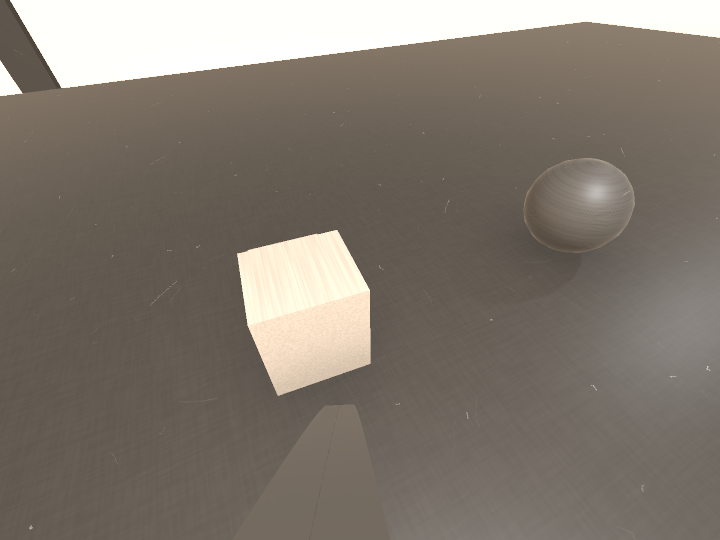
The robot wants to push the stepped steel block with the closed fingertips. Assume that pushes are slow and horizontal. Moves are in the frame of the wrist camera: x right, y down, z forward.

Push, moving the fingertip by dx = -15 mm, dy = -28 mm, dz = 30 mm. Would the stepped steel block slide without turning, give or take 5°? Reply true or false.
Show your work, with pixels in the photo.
The push goes from (340, 415) to (313, 333).
In the photo, it goes mostly up.
The center of mass is at (303, 301).
The push's line passes through the center of mass.
Pushing up, through the center of mass, slides it with almost no turn.
Answer: true
